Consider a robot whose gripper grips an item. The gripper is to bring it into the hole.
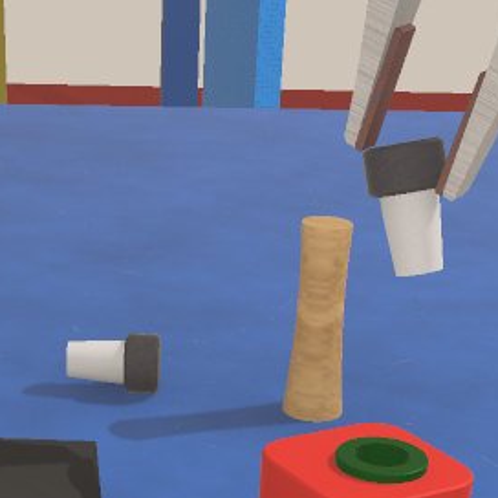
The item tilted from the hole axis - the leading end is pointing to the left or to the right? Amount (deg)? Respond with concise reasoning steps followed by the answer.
Leading end at [419, 272]
30 mm back along its center line: [402, 147]
If it were straight, that would be at [434, 148]
The difference has a component of 31.5 px to the left
At about 4.15 px/mm, that's 31.5 / 4.15 = 7.6 mm
Its top leans asin(7.6 / 30) = 15° that way, so its leading end points to the right
=> Right, 15°

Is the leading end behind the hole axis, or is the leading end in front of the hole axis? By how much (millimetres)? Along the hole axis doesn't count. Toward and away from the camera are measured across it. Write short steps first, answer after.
Leading end at [419, 272], hole at [382, 454]
Gap along the axis ≈ 45.4 mm
Pushed straight in, it lands at [399, 440]
Its miss has a component of 16.4 px away from the viewer
Scale that way ≈ 1.49 px/mm
Offset = 16.4 / 1.49 = 11.0 mm
=> Behind, 11.0 mm

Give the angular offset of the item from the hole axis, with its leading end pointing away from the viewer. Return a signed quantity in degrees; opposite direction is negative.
-11
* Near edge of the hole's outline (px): [380, 466]
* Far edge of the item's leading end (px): [420, 269]
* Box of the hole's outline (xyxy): [353, 443, 410, 466]
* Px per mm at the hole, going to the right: 3.8
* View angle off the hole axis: 67°
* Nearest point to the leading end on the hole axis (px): [401, 283]
